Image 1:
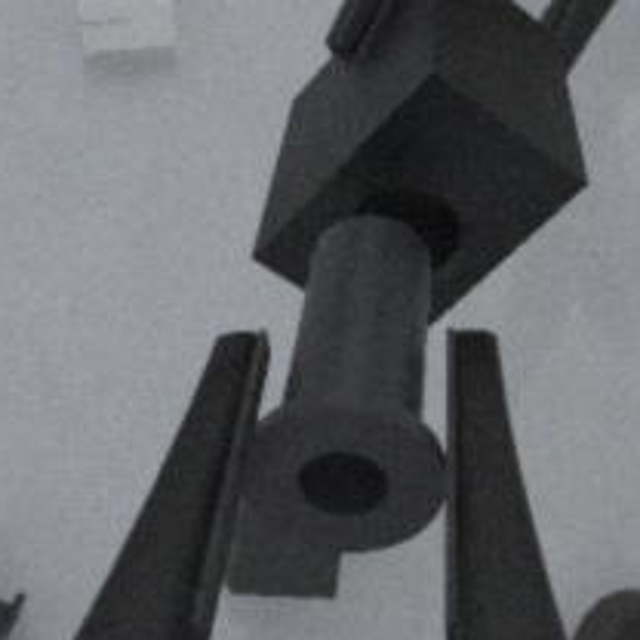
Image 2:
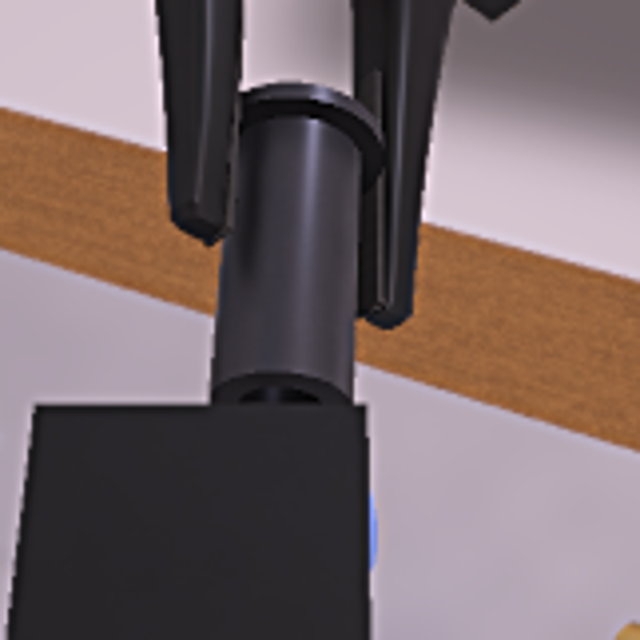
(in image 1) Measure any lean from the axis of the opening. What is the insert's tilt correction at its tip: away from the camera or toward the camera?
The tip needs 2° toward the camera.
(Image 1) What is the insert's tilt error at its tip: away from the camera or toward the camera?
The tip is off by 2° away from the camera.
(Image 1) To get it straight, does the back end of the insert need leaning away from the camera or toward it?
Away from the camera
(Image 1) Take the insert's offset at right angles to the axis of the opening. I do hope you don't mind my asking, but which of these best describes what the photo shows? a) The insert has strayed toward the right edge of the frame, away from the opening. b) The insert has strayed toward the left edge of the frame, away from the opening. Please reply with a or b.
b
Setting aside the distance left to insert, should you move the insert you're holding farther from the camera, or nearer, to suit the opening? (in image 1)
Farther
